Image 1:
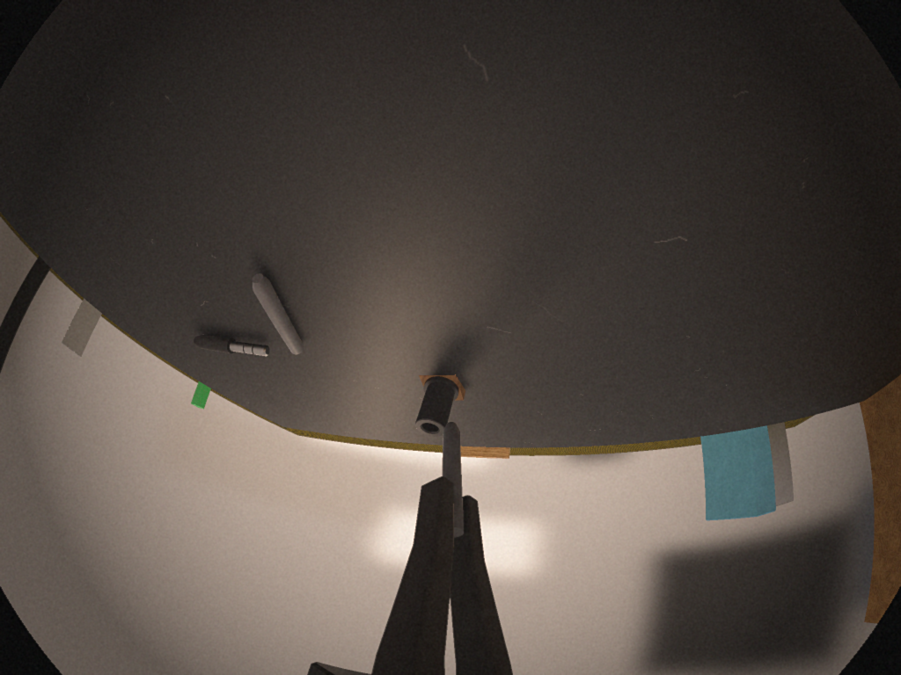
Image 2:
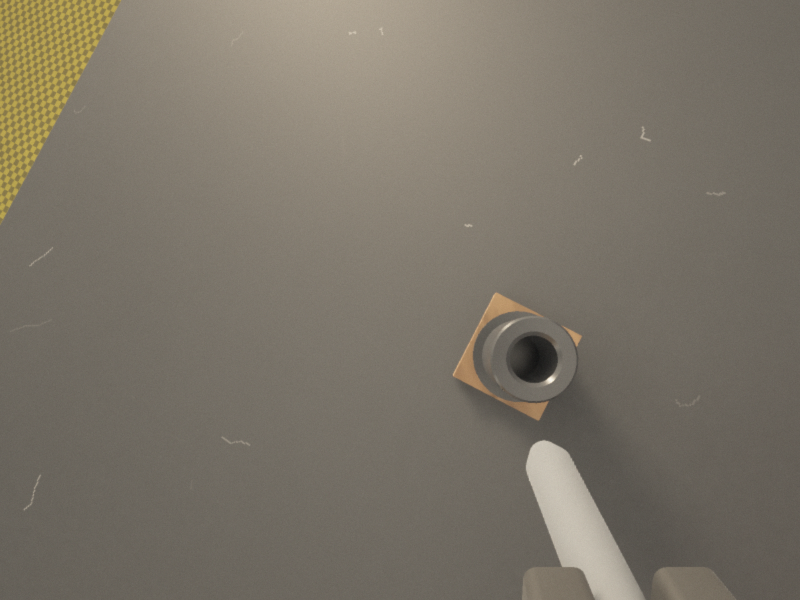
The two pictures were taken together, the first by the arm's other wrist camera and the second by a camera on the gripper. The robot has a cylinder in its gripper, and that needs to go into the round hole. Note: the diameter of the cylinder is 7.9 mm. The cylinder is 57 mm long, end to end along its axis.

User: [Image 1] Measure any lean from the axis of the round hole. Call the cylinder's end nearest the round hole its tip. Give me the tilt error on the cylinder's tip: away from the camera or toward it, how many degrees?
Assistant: Away from the camera, 16.6°
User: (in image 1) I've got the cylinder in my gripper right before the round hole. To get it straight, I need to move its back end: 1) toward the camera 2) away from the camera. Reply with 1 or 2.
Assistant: 2
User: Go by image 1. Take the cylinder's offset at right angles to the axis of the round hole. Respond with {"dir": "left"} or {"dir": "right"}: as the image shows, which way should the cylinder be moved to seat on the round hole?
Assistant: {"dir": "left"}
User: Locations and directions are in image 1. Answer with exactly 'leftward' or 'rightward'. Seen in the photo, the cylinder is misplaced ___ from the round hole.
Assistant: rightward
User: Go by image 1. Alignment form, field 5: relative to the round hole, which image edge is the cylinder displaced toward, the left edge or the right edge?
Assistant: Right edge
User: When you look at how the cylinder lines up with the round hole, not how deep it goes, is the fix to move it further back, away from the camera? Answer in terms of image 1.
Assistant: Yes
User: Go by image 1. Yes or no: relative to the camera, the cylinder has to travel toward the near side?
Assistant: No
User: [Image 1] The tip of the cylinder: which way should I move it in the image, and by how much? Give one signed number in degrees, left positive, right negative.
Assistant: -8.6°
